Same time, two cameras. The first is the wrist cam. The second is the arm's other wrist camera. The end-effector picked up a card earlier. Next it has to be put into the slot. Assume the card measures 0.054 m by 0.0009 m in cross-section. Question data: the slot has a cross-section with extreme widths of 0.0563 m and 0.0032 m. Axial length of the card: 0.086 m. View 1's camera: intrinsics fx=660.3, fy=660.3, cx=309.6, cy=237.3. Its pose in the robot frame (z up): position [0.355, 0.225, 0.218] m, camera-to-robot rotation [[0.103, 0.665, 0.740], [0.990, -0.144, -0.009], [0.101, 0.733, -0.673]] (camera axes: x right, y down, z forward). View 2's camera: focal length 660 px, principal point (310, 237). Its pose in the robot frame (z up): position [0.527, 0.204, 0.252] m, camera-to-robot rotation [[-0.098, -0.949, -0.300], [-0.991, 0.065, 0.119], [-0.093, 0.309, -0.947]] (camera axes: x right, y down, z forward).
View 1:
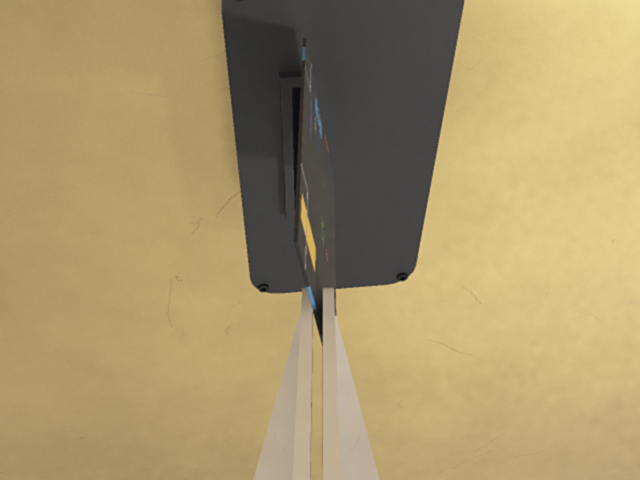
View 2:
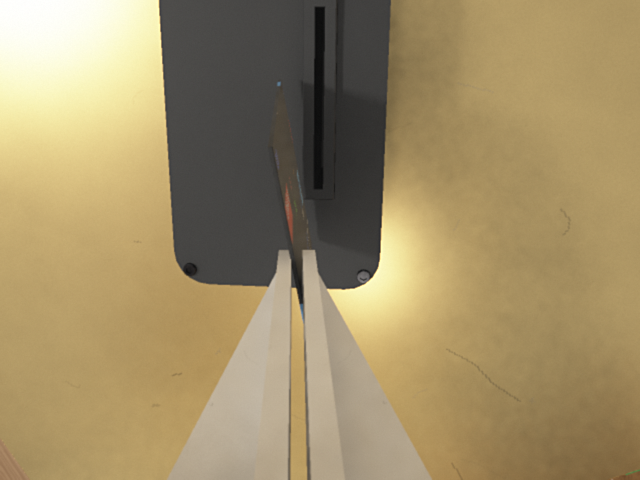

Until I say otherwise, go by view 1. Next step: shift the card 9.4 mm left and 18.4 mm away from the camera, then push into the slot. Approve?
No. Swing the card's back end 6° right and 4° away from the camera, pivoting on its leading end. Roll it 10° clockwise, as seen from its back end. Then make that move, and guide it straight in.
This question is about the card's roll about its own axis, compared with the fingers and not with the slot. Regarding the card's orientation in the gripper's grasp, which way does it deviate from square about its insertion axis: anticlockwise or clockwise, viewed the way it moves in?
Anticlockwise
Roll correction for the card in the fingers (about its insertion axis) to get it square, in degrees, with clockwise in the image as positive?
10°
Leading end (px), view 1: (319, 114)
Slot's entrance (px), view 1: (298, 156)
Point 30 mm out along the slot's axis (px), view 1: (306, 217)
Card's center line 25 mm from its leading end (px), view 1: (319, 161)
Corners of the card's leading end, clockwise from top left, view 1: (304, 42), (307, 41), (333, 175), (330, 176)
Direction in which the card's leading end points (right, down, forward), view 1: [0.01, -0.70, 0.72]
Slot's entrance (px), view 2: (319, 101)
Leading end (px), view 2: (295, 164)
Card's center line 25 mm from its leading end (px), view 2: (295, 187)
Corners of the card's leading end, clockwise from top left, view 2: (279, 84), (282, 83), (310, 237), (308, 238)
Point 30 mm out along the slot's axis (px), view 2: (310, 114)
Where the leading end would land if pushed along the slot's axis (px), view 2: (296, 162)
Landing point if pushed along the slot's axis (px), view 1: (318, 109)
